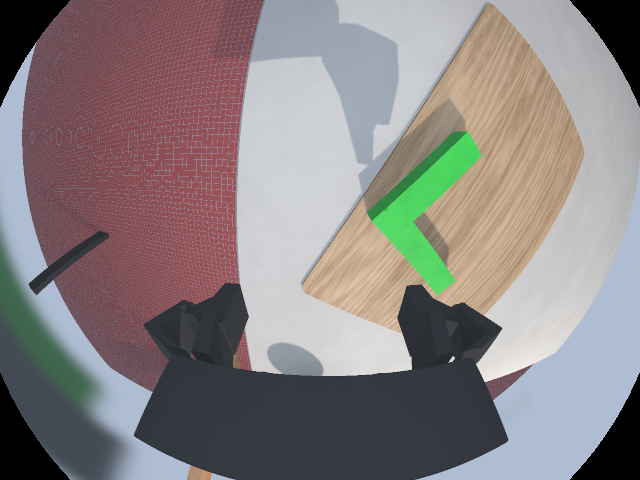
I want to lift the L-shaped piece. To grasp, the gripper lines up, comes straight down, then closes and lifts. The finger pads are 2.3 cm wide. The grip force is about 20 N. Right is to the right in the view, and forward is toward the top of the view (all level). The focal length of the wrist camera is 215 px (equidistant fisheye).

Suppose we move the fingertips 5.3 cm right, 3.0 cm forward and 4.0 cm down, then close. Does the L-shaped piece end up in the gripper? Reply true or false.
true

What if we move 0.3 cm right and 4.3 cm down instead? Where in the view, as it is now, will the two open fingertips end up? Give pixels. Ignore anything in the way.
(268, 259) and (387, 260)

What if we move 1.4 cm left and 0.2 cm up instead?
(220, 301) and (377, 306)

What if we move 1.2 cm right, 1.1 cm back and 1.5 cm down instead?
(274, 298) and (409, 297)

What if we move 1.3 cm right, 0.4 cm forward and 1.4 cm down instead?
(272, 281) and (416, 280)

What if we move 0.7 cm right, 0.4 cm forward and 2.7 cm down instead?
(267, 268) and (400, 268)

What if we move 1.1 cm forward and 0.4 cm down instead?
(242, 279) and (403, 280)

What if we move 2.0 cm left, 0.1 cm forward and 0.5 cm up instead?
(208, 302) and (366, 309)

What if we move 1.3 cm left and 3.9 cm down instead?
(245, 262) and (366, 264)
